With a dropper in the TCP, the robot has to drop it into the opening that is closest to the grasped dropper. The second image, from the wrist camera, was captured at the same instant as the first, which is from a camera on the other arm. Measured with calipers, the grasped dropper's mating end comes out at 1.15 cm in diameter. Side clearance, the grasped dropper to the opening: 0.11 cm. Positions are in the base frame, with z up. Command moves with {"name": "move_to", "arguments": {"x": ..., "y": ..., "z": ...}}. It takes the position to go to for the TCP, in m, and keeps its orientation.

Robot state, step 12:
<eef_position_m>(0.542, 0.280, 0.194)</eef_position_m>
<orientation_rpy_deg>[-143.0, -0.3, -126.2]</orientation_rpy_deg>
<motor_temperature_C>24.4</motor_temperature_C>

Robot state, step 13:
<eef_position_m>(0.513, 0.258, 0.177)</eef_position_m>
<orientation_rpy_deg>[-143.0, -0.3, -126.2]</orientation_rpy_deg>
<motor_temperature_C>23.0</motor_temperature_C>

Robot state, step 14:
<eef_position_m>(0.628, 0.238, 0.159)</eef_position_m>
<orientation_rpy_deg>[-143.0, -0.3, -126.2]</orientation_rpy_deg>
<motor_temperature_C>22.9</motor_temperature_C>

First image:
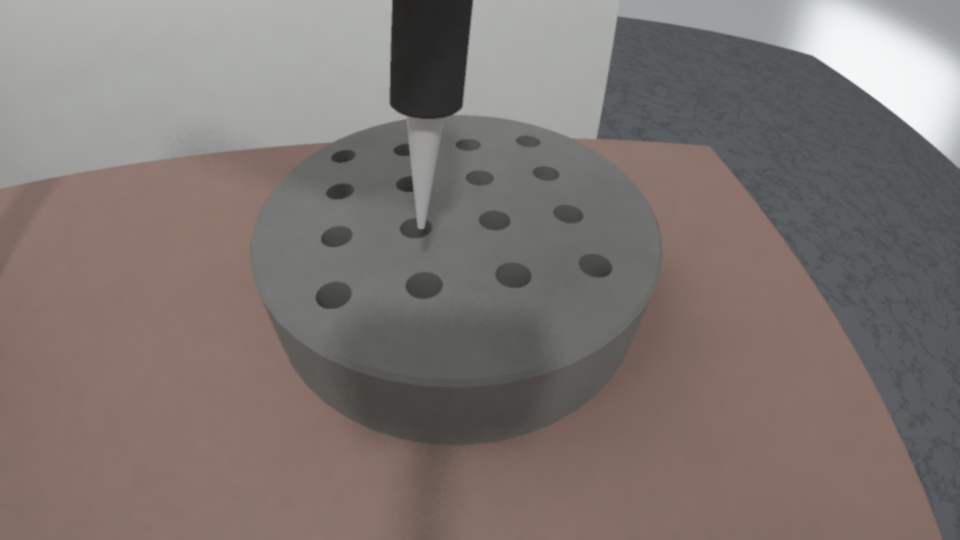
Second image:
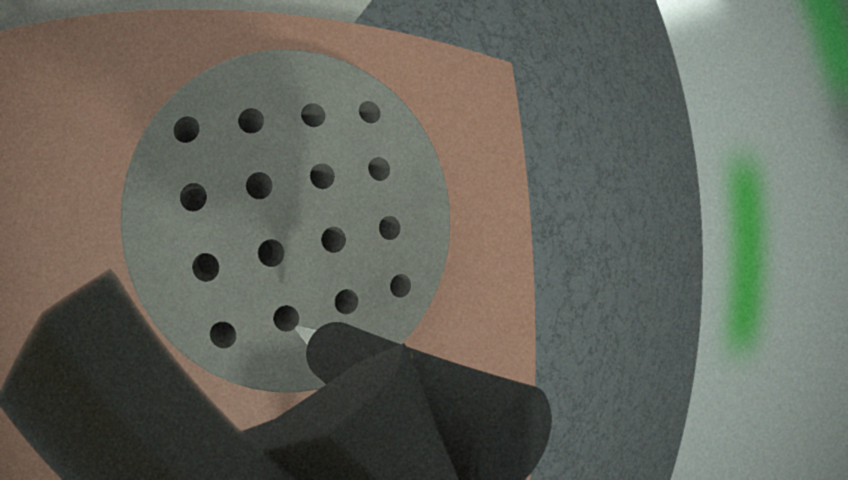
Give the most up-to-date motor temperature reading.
22.9 C
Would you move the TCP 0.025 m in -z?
{"name": "move_to", "arguments": {"x": 0.628, "y": 0.238, "z": 0.134}}
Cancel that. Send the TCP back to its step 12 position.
{"name": "move_to", "arguments": {"x": 0.542, "y": 0.280, "z": 0.194}}
